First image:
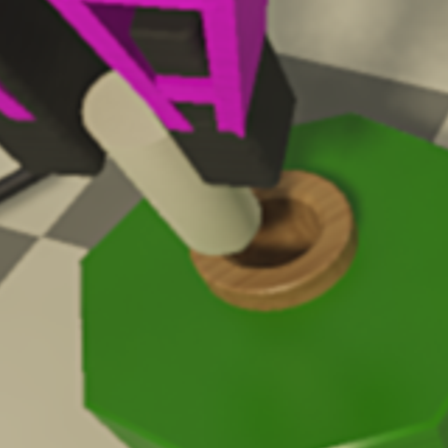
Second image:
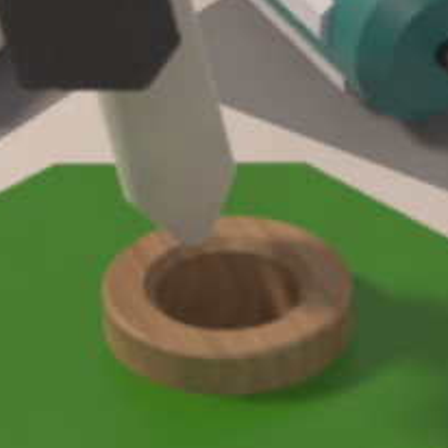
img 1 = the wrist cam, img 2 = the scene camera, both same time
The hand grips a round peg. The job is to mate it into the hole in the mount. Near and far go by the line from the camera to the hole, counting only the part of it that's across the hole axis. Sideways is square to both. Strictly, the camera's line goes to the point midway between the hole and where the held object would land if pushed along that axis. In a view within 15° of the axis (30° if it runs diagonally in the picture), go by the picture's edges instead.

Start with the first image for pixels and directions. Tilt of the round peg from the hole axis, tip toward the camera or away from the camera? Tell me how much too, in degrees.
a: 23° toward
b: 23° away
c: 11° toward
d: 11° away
d
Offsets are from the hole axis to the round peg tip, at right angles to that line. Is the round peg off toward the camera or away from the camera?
toward the camera
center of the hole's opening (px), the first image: (270, 227)
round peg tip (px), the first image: (236, 241)
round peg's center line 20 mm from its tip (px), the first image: (183, 169)
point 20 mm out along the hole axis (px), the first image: (222, 132)
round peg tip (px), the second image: (195, 235)
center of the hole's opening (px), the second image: (227, 282)
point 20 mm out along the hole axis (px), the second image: (222, 108)
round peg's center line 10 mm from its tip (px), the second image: (172, 151)
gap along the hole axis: 2 mm
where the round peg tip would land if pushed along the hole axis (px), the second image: (195, 255)
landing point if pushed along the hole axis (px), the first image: (241, 250)
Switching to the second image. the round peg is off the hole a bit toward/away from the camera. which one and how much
away, 5 mm
